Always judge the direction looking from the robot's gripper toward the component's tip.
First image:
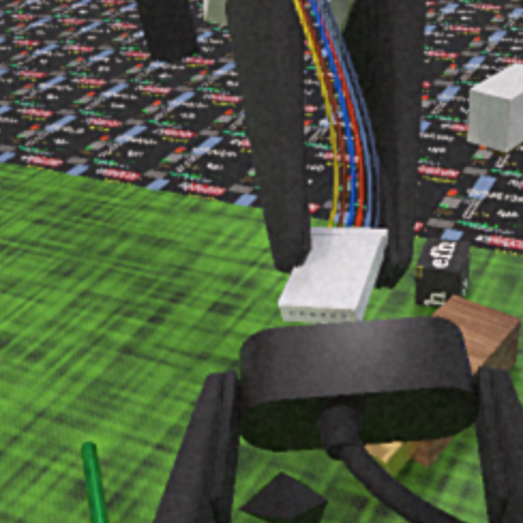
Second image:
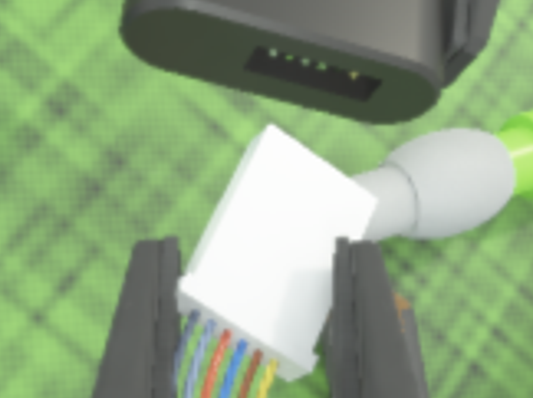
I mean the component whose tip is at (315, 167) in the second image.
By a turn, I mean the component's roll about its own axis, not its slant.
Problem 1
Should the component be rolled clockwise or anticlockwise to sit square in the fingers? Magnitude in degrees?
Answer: anticlockwise, 29.3°

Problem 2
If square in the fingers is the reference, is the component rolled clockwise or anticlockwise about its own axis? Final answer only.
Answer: clockwise
